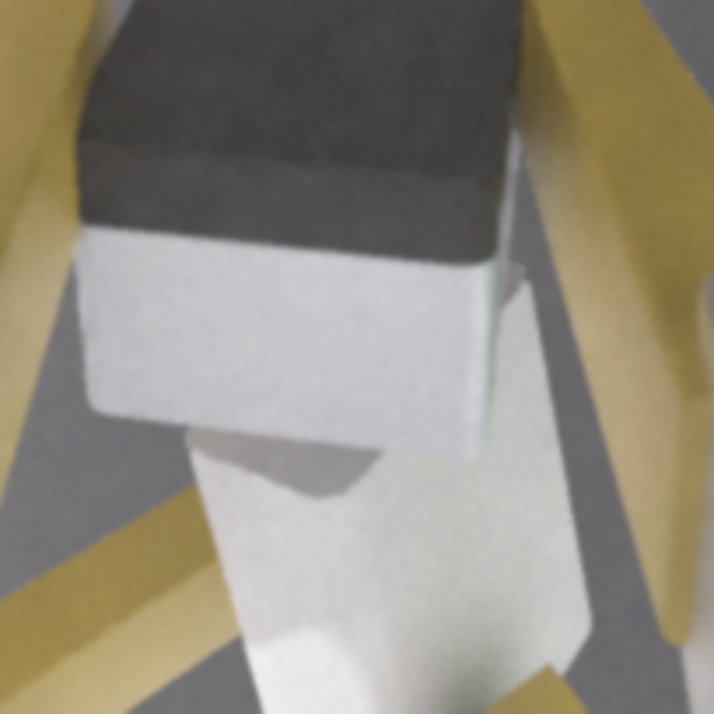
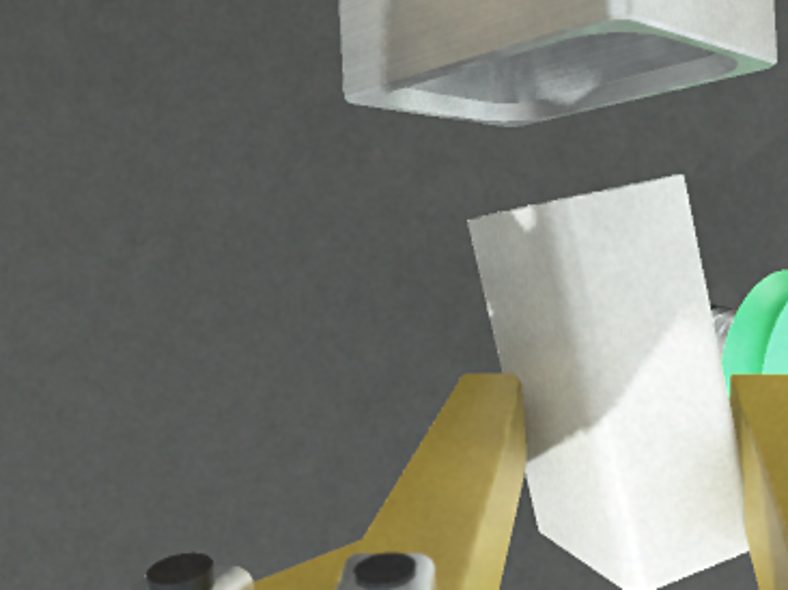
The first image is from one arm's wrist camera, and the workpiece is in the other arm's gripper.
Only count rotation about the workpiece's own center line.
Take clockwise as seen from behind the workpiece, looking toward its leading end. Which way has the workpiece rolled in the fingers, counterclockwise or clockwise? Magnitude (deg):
clockwise, 25°
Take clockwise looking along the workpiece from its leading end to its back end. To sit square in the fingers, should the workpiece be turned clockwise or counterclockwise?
clockwise
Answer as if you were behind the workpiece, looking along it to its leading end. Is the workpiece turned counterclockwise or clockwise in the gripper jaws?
clockwise
